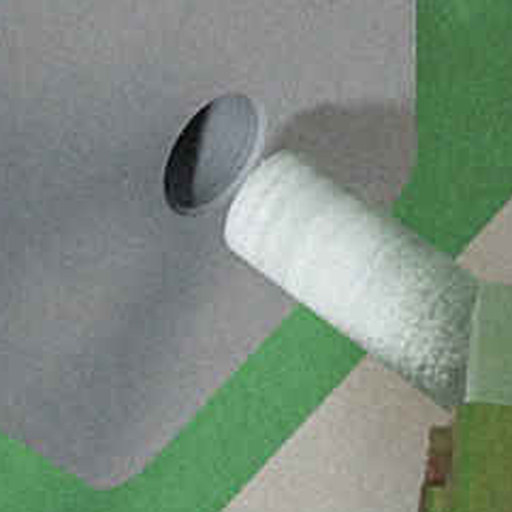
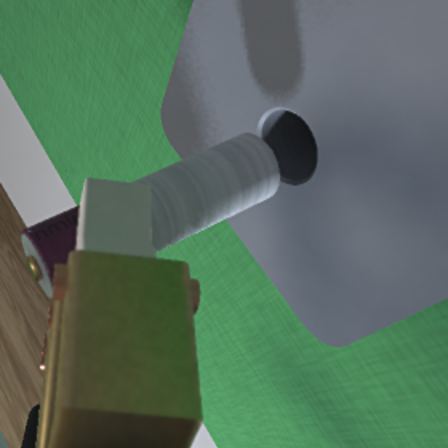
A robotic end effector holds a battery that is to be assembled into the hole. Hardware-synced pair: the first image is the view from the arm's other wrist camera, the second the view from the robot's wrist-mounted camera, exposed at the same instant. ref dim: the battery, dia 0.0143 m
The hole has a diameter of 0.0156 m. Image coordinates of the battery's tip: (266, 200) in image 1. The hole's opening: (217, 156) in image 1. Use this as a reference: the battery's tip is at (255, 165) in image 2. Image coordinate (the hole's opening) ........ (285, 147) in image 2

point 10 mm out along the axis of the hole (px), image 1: (279, 201)
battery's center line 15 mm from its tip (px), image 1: (363, 272)
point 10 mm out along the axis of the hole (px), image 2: (247, 164)
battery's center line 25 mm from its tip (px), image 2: (153, 213)
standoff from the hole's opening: 8.7 mm
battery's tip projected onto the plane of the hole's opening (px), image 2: (287, 150)
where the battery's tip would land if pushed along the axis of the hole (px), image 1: (211, 161)
